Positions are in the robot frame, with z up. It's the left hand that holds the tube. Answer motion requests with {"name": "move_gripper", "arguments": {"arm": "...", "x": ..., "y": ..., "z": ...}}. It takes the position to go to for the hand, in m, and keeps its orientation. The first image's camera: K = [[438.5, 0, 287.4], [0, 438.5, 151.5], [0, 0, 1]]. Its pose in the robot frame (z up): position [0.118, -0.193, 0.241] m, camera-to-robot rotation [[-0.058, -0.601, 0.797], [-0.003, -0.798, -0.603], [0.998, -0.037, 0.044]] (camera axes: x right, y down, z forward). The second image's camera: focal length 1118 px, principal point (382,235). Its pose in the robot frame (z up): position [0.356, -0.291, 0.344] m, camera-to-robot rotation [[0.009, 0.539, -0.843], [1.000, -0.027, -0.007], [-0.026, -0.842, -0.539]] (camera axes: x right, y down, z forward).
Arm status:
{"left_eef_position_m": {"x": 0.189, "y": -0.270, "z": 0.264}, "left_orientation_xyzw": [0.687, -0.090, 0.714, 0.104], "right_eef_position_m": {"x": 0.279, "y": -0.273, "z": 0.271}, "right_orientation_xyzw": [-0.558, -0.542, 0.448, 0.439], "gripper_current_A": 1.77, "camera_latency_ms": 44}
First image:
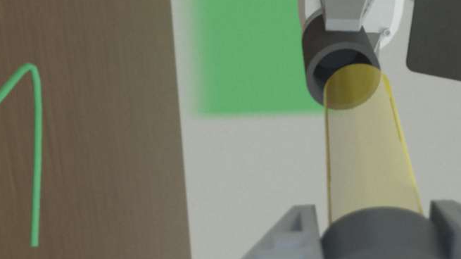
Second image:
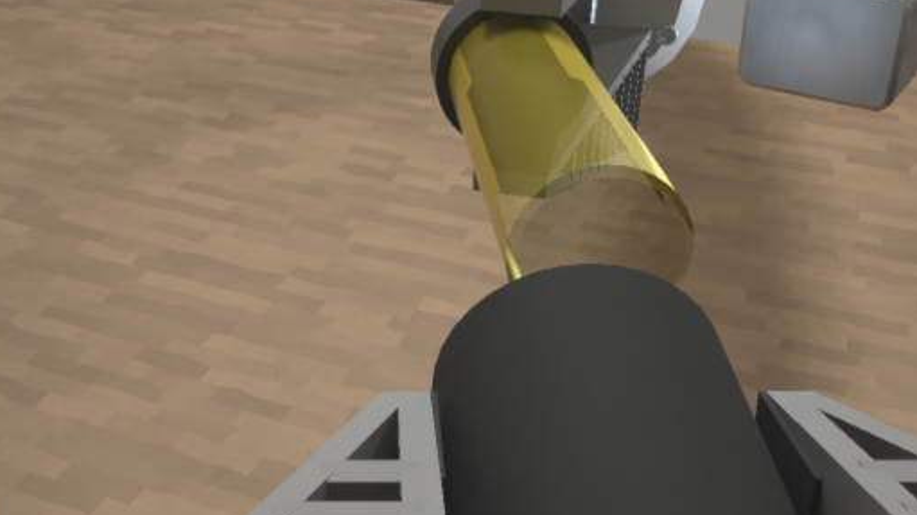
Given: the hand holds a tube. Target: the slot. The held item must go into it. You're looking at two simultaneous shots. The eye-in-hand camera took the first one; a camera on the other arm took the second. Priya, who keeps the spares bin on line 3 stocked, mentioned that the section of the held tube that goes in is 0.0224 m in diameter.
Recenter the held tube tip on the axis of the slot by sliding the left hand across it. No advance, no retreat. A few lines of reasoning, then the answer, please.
Now at {"x": 0.189, "y": -0.270, "z": 0.264}
Move by {"x": 0.000, "y": -0.006, "z": -0.001}
x: 0.189 + 0.000 = 0.189
y: -0.270 - 0.006 = -0.276
z: 0.264 - 0.001 = 0.263
=> {"name": "move_gripper", "arguments": {"arm": "left", "x": 0.189, "y": -0.276, "z": 0.263}}
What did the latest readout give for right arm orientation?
[-0.558, -0.542, 0.448, 0.439]
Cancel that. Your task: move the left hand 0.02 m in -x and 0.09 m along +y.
{"name": "move_gripper", "arguments": {"arm": "left", "x": 0.169, "y": -0.180, "z": 0.264}}
